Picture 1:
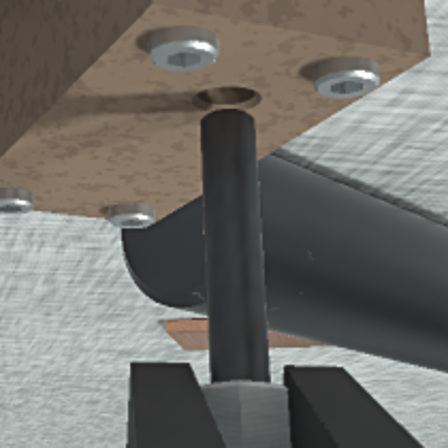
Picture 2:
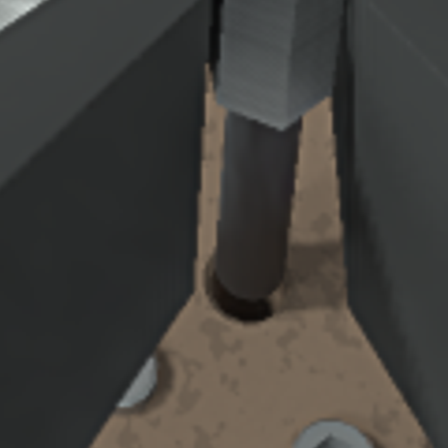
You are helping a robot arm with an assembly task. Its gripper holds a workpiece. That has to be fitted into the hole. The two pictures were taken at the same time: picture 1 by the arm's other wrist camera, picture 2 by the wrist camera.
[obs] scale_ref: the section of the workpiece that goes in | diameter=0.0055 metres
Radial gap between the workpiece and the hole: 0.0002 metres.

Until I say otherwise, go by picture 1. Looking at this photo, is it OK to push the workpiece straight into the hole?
Not yet. Swing the workpiece's rear end 2 deg away from the viewer, pivoting on its leading end. Then push it straight in.
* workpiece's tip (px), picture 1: [227, 118]
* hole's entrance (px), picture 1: [226, 100]
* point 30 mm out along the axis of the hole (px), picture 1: [240, 406]
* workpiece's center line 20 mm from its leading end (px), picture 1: [237, 315]
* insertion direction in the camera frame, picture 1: [0.01, -0.93, 0.37]
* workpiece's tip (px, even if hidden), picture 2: [249, 267]
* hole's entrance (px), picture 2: [248, 282]
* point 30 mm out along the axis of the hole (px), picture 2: [268, 47]
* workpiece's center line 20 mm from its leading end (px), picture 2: [263, 125]
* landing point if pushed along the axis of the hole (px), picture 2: [248, 281]
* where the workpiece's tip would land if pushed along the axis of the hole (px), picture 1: [226, 100]
